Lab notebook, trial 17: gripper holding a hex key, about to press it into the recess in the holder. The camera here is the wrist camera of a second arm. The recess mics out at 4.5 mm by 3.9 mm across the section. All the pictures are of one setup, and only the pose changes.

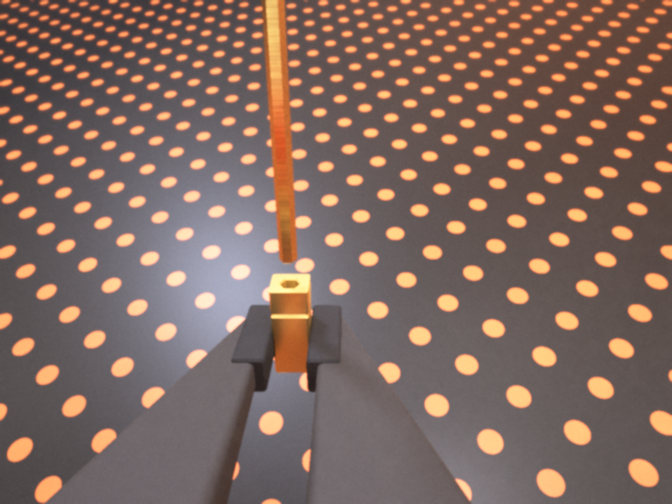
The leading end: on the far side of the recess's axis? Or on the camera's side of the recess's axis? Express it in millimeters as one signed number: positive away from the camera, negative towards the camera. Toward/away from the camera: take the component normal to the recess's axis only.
0.0
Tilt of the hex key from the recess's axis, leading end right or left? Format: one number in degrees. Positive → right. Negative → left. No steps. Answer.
0
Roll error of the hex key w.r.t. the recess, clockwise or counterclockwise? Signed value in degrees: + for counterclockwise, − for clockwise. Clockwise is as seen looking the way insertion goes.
0
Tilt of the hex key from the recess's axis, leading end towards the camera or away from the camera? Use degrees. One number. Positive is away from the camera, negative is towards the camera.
0
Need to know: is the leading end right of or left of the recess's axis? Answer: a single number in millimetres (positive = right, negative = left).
0.0
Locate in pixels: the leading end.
(288, 259)
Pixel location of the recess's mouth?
(289, 283)
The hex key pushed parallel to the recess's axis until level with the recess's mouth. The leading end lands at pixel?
(289, 283)

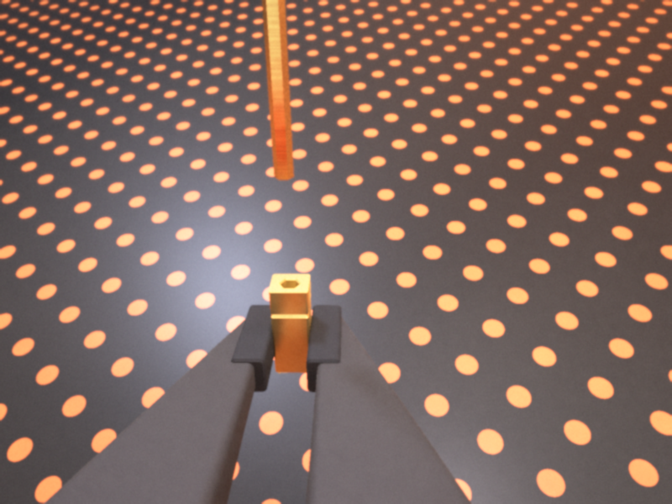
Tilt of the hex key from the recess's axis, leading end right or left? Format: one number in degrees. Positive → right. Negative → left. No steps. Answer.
0
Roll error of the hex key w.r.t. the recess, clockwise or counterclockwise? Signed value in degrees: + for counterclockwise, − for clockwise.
0
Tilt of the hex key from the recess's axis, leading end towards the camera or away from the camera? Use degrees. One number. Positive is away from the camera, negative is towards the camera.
0
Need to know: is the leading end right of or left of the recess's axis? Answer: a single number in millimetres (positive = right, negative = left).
0.1
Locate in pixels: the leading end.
(284, 177)
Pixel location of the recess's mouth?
(289, 283)
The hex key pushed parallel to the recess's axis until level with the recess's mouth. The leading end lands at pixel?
(290, 283)

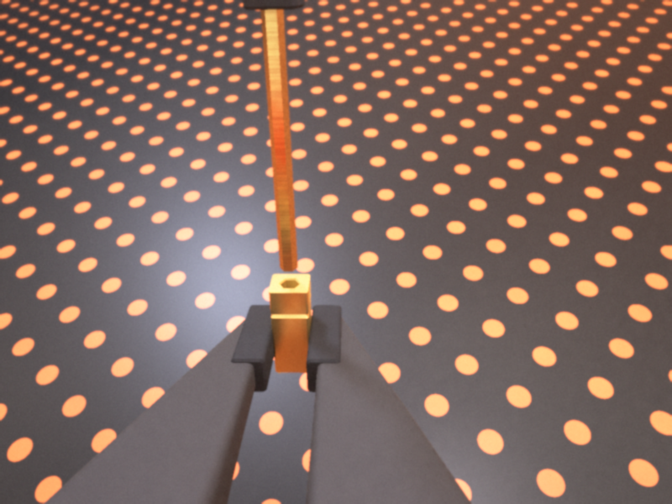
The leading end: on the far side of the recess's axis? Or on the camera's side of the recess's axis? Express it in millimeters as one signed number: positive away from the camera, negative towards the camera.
0.0
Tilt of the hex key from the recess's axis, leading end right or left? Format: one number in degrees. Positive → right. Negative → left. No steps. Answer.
0
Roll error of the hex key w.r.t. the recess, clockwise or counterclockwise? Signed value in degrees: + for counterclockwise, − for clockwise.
0
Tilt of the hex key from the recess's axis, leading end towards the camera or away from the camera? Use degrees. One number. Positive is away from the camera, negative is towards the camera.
0
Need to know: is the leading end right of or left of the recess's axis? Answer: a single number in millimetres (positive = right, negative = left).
0.0
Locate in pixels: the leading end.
(289, 268)
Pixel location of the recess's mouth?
(289, 283)
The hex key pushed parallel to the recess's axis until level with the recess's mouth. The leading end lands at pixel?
(289, 283)

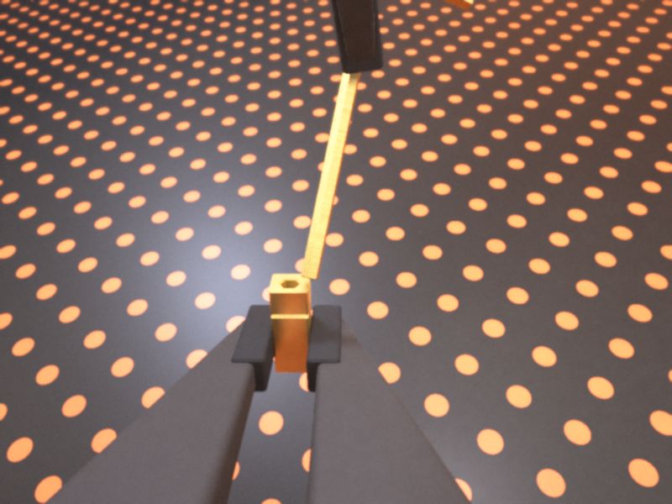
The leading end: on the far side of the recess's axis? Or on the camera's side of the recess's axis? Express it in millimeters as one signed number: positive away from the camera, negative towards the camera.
-0.5
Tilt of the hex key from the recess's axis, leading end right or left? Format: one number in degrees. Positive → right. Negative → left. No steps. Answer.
-14
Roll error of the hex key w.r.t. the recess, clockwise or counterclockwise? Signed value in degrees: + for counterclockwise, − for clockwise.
18
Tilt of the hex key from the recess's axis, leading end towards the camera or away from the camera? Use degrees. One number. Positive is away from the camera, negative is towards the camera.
-26
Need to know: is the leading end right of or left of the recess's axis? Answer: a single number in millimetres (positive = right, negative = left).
4.4
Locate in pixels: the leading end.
(309, 278)
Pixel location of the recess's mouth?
(289, 283)
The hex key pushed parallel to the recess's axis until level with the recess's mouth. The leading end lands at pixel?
(309, 283)

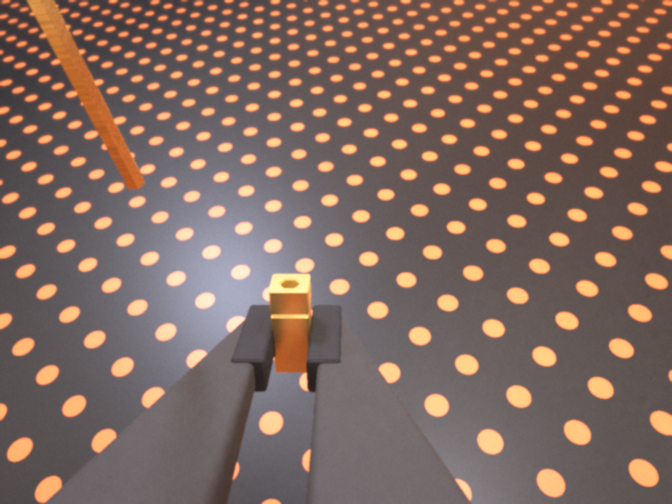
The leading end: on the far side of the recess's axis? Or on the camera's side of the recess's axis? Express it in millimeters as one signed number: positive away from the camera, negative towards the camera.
9.6
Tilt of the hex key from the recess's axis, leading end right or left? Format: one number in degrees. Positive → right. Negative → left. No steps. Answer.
11
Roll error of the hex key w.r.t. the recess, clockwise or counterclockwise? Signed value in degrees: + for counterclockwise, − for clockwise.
-1
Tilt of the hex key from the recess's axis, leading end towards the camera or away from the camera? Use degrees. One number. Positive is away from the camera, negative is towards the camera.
16
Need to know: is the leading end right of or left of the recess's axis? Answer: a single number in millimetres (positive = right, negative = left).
-29.6
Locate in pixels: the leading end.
(136, 184)
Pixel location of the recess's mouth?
(289, 283)
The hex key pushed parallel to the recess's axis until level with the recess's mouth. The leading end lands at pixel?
(156, 280)
